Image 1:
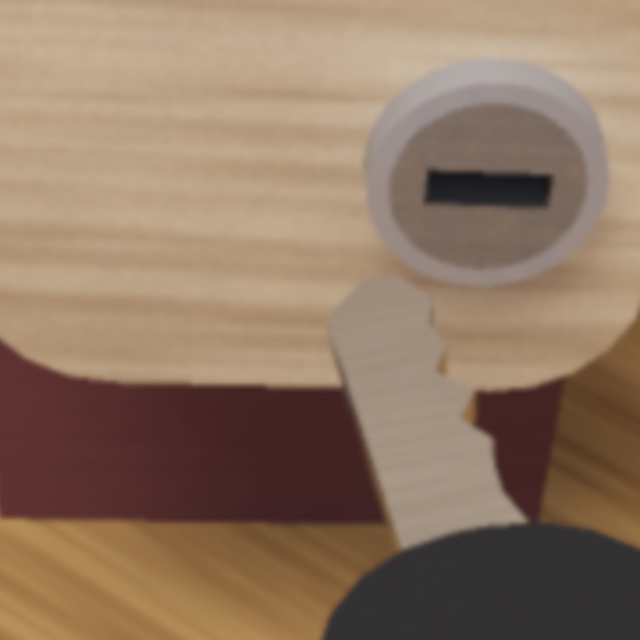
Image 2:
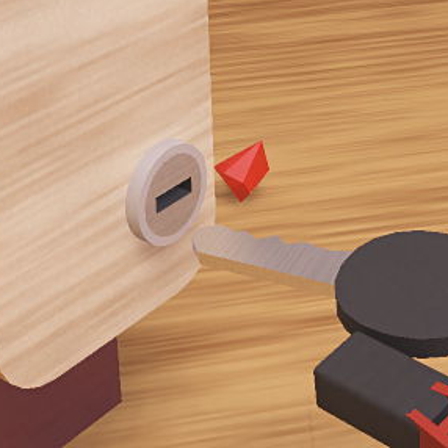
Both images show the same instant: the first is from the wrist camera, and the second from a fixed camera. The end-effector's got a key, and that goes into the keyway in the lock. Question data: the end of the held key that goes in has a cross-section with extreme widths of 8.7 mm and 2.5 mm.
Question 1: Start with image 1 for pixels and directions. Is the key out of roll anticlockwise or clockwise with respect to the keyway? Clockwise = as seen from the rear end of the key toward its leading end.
Anticlockwise
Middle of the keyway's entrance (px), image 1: (488, 188)
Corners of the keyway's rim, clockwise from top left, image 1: (427, 168), (553, 173), (548, 208), (423, 203)
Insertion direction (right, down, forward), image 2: [-0.78, -0.22, 0.58]
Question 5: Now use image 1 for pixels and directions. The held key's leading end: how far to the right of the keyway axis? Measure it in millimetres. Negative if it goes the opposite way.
-8.6
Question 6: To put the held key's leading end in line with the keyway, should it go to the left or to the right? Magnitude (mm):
8.6 mm right
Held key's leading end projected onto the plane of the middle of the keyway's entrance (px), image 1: (369, 184)
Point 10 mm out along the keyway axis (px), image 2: (220, 211)
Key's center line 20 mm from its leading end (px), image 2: (310, 265)
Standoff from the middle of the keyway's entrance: 12.0 mm
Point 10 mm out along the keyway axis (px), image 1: (501, 277)
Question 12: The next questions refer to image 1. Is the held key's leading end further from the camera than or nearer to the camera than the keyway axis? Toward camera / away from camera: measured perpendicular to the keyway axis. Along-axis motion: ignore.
Nearer
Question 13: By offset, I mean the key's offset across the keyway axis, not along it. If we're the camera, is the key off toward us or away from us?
toward us
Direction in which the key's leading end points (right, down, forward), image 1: [-0.26, -0.77, 0.58]
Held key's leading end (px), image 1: (379, 292)
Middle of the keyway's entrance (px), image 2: (173, 194)
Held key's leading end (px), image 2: (195, 238)
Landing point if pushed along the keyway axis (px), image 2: (139, 216)
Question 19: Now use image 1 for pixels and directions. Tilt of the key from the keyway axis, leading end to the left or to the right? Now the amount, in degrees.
9° left
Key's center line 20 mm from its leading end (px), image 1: (449, 489)
